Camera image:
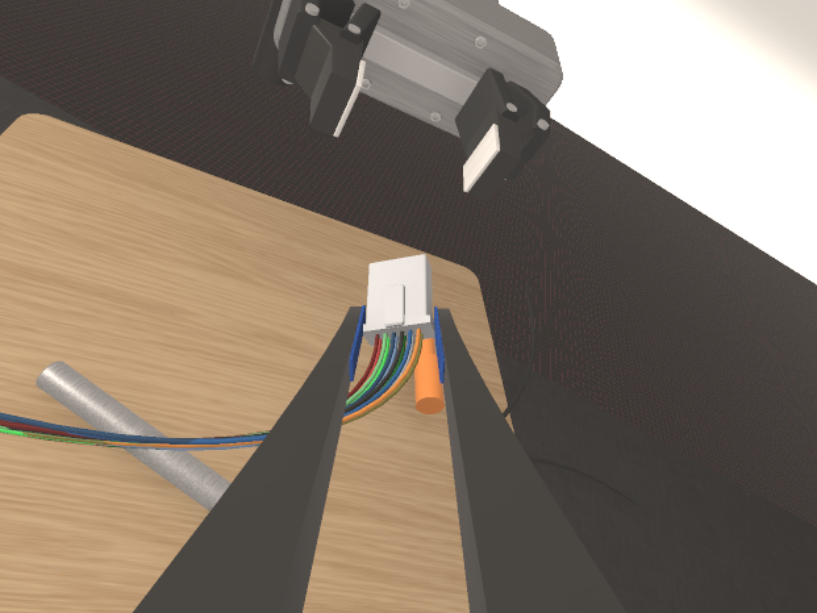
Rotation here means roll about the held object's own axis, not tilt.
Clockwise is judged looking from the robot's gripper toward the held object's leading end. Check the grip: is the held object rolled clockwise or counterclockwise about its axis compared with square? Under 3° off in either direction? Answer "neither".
Counterclockwise
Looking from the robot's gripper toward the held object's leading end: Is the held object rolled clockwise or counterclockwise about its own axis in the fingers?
Counterclockwise
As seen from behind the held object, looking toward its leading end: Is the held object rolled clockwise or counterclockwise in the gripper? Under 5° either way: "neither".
Counterclockwise
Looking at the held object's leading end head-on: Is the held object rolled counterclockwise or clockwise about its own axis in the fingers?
Clockwise
